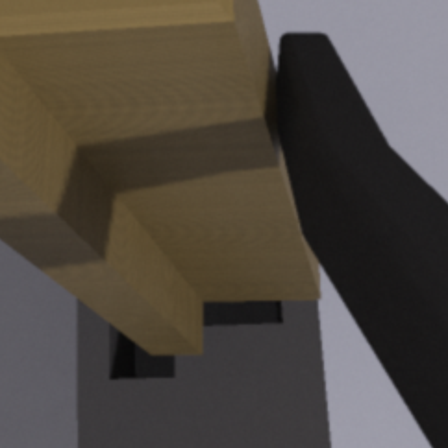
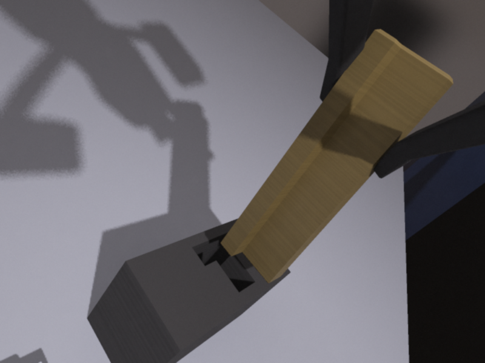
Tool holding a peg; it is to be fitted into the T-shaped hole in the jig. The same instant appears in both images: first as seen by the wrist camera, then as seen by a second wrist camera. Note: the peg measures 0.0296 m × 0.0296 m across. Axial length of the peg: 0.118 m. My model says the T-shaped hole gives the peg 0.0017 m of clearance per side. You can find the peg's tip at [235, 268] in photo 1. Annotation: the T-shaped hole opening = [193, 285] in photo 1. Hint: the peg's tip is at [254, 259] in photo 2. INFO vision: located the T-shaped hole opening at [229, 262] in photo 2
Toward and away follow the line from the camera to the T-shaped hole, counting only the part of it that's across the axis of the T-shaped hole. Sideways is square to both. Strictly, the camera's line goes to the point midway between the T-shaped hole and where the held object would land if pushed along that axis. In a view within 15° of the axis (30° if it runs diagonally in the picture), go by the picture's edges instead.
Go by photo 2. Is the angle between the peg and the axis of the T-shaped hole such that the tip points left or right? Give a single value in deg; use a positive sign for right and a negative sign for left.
5
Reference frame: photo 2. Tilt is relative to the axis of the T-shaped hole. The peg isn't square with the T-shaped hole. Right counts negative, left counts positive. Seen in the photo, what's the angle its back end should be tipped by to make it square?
-5°
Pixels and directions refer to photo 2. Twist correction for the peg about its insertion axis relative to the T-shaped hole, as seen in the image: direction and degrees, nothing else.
counterclockwise 2°
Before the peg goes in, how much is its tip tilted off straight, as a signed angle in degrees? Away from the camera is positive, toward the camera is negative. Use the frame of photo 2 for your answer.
-4°
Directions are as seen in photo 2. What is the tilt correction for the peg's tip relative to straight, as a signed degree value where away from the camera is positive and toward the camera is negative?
+4°
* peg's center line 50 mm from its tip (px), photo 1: [189, 190]
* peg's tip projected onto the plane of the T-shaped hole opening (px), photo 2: [238, 274]
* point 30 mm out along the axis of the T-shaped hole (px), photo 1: [183, 258]
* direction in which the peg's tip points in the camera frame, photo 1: [0.21, 0.45, 0.87]
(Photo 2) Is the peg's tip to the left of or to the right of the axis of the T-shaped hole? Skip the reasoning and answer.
right
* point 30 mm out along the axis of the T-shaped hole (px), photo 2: [260, 230]
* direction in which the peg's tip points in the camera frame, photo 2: [-0.50, 0.74, 0.45]
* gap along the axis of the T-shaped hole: 0.016 m
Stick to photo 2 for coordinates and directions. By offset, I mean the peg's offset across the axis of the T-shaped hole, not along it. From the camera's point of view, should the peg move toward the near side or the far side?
Toward the far side.
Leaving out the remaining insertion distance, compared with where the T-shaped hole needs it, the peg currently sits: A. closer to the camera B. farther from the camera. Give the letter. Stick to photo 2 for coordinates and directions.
A
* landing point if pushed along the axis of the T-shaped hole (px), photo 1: [237, 282]
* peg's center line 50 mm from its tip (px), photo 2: [311, 189]
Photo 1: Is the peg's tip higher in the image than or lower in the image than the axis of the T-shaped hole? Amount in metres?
0.000 m
